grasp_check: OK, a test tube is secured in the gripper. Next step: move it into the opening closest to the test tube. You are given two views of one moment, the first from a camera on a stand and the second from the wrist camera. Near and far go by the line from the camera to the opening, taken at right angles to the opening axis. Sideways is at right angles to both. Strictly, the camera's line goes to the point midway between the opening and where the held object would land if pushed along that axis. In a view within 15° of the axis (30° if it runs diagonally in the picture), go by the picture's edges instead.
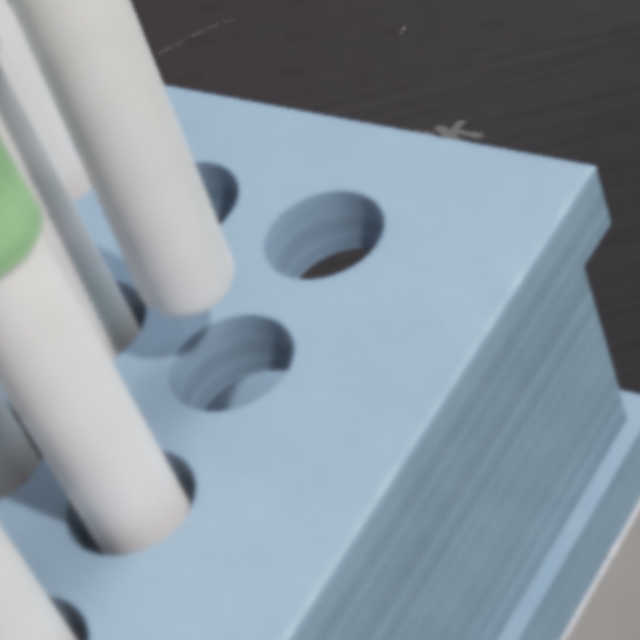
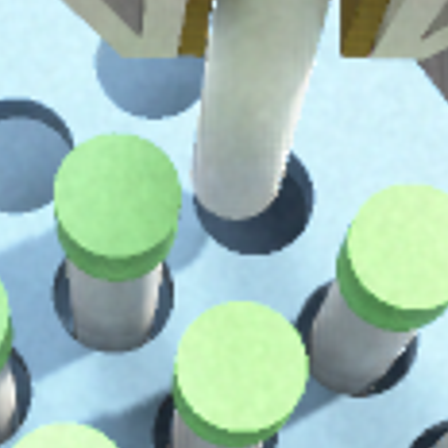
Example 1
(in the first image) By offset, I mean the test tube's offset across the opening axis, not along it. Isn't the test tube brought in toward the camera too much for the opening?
No
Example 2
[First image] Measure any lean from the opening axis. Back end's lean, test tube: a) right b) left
a
